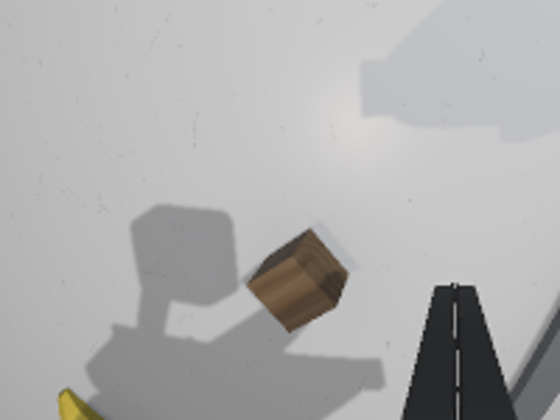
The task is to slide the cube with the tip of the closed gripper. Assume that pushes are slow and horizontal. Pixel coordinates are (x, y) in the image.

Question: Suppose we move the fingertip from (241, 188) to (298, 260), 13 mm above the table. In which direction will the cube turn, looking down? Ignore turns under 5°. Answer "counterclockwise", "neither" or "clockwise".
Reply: clockwise
